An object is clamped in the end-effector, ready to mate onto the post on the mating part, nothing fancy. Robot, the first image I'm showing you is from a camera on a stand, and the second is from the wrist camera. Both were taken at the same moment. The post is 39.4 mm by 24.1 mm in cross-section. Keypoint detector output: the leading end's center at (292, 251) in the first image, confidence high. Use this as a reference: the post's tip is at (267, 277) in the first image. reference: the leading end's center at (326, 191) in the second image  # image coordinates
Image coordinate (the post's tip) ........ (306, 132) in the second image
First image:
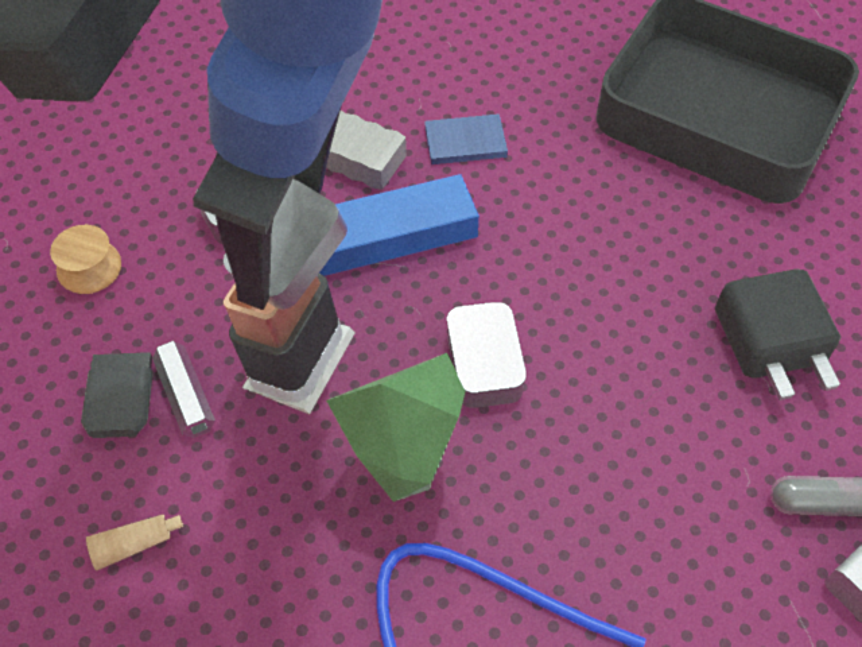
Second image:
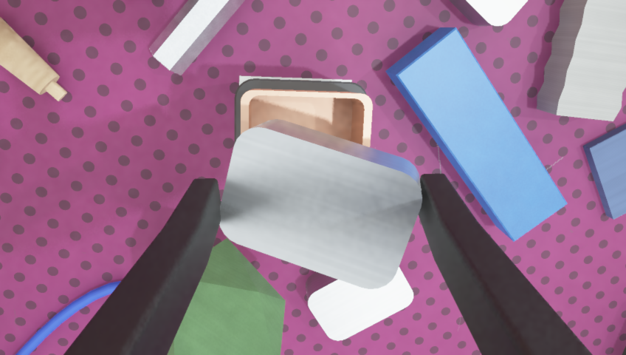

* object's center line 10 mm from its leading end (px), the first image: (285, 242)
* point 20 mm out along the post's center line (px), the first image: (256, 247)
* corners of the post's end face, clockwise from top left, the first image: (265, 236), (313, 250), (270, 321), (220, 305)
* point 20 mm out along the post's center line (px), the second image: (312, 141)
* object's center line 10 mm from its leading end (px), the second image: (319, 202)
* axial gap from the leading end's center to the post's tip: 17.8 mm
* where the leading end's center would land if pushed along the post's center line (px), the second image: (319, 177)
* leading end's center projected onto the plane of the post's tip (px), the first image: (300, 278)

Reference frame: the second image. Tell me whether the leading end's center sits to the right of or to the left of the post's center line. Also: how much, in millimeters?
right, 3.9 mm

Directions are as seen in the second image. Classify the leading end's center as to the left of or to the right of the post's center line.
right

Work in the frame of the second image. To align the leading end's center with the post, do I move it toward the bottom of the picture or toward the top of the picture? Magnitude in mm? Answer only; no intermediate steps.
up, 14.0 mm

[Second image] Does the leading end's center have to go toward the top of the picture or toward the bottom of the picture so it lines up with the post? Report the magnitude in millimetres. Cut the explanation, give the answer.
up, 14.0 mm

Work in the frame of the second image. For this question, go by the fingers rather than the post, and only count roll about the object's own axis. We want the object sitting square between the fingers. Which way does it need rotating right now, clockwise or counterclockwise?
It needs rotating counterclockwise, by 17°.

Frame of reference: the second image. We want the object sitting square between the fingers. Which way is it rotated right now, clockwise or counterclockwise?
Right now it's rotated clockwise, by 17°.

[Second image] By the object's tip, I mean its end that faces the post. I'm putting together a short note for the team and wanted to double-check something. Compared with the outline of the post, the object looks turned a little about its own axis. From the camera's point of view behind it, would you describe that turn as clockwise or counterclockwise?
Clockwise

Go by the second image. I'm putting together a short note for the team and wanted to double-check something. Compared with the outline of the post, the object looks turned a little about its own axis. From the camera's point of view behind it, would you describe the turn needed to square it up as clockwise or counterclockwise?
Counterclockwise

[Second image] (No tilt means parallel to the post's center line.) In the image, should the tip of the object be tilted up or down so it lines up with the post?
down

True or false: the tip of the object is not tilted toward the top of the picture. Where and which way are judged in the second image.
False

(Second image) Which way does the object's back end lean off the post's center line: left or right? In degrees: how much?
left, 17°

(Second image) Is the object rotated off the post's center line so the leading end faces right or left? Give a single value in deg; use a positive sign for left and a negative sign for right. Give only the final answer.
-17
